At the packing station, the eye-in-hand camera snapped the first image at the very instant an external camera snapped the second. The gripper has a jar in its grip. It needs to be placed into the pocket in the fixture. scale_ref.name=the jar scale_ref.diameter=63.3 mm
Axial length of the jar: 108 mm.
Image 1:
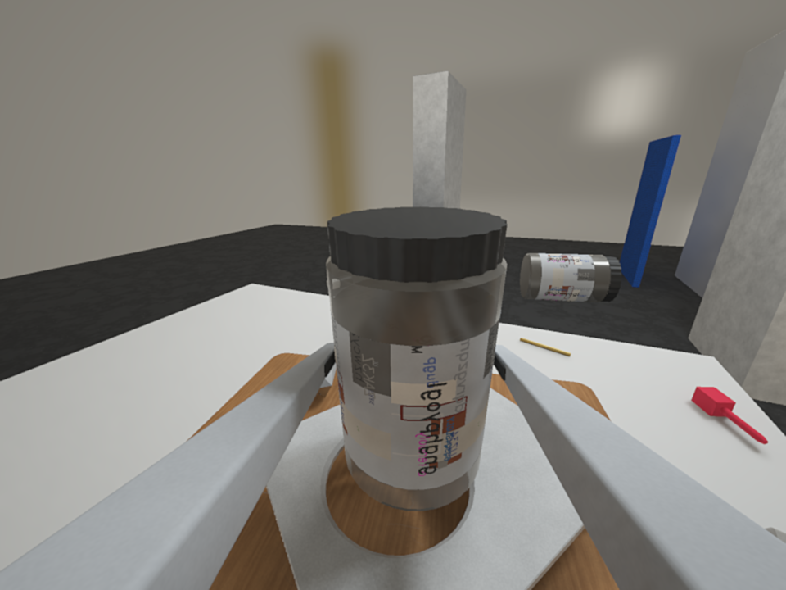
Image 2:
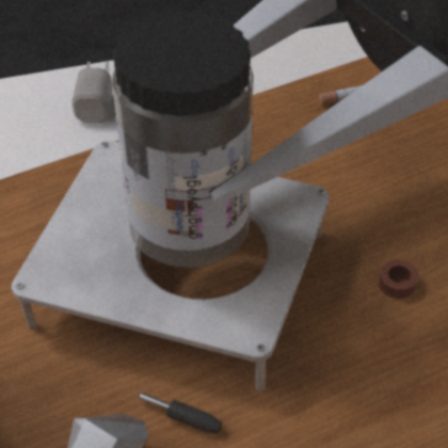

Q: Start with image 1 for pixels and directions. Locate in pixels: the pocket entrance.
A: (397, 472)
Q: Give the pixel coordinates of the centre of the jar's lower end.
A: (411, 446)
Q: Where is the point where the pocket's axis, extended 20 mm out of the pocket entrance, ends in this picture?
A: (396, 440)
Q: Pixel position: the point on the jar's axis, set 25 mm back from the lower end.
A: (412, 405)
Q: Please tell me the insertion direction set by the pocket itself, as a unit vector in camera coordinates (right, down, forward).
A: [0.02, 0.93, 0.36]
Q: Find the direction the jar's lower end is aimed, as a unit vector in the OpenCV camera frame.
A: [0.01, 0.92, 0.40]
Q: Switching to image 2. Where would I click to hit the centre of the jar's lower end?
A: (189, 225)
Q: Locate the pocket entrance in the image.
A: (203, 246)
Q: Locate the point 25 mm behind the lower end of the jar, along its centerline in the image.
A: (187, 190)
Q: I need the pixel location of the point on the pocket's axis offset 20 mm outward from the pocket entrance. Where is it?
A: (202, 220)
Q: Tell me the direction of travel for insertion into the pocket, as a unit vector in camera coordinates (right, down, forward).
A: [0.01, 0.60, 0.80]
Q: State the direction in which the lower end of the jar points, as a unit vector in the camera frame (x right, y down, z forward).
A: [-0.01, 0.62, 0.78]
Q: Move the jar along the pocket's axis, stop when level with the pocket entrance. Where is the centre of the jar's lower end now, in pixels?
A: (190, 241)
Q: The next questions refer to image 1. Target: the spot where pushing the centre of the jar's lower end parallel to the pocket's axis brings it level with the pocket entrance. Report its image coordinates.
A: (411, 465)
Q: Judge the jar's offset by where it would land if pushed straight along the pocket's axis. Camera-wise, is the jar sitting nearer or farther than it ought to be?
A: farther
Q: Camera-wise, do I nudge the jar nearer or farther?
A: nearer
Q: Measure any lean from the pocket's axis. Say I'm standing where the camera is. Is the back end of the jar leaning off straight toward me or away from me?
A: Toward
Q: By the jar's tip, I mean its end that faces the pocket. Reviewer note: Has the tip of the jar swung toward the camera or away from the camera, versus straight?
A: The tip has swung 2.1° away from the camera.
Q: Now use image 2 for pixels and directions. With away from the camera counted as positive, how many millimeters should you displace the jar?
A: -4 mm
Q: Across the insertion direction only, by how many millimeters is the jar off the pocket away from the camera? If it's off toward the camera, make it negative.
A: +4 mm
